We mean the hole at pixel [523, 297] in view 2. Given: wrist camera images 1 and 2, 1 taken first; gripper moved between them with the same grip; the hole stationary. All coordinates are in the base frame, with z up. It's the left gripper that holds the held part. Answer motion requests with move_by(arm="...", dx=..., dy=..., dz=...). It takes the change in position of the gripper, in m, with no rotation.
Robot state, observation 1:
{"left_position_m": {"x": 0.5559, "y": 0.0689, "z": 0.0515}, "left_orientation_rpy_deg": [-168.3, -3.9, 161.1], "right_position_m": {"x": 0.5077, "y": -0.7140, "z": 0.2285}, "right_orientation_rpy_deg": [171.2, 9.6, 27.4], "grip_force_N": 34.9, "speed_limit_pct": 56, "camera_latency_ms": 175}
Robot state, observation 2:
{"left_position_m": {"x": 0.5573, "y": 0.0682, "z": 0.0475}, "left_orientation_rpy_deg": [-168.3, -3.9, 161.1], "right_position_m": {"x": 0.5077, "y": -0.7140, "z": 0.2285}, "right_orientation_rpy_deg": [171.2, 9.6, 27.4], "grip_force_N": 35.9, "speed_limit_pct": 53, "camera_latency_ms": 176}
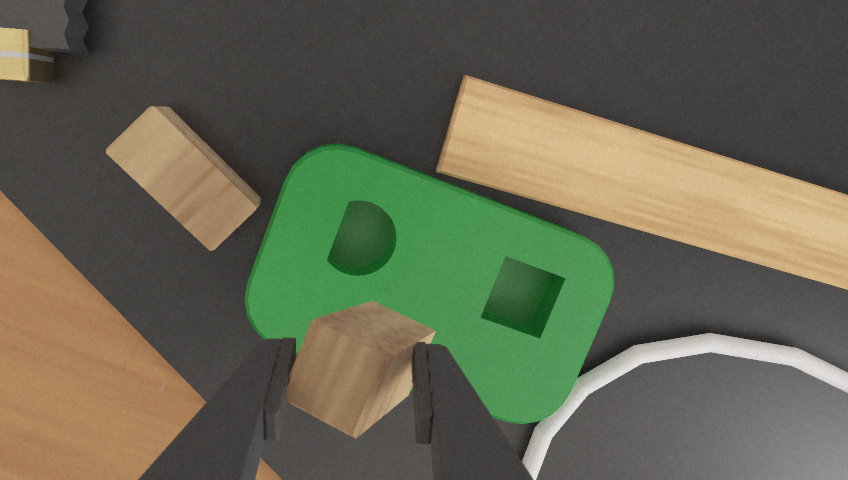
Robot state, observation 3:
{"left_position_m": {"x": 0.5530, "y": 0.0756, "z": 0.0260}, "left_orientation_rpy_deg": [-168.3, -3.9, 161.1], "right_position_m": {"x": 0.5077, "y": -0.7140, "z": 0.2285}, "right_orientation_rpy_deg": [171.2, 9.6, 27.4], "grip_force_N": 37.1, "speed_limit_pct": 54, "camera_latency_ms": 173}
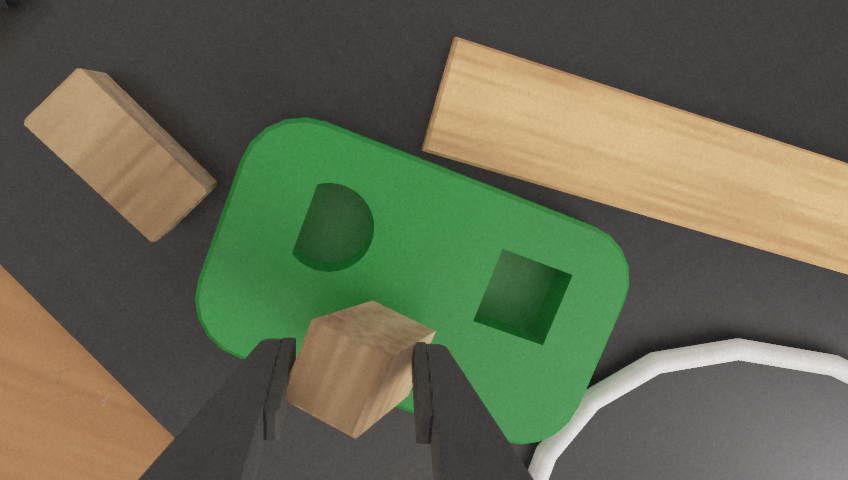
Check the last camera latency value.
173 ms
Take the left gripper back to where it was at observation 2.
move_by(arm="left", dx=0.0043, dy=-0.0074, dz=0.0215)
